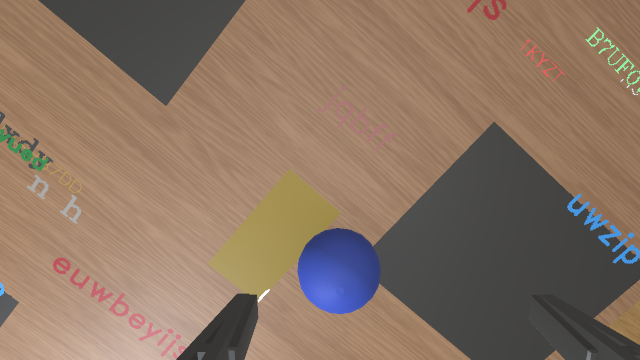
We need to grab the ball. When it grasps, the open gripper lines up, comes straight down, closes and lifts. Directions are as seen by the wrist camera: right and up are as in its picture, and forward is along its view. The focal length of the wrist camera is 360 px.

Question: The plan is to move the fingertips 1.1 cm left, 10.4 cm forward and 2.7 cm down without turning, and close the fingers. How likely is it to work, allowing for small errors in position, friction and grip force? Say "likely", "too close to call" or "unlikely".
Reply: too close to call

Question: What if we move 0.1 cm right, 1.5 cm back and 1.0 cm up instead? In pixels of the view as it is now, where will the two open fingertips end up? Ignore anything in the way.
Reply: (250, 285) and (566, 286)

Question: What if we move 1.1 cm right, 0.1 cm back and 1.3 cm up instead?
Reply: (294, 262) and (569, 262)

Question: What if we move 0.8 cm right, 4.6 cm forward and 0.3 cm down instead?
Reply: (295, 276) and (484, 276)

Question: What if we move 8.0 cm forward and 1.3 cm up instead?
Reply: (284, 227) and (438, 226)

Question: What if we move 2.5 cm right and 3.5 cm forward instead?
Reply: (336, 274) and (540, 275)

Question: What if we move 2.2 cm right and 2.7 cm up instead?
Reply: (332, 214) and (604, 213)

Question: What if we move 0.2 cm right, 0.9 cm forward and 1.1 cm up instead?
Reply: (268, 263) and (519, 263)

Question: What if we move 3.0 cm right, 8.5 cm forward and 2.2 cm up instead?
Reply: (340, 208) and (491, 207)
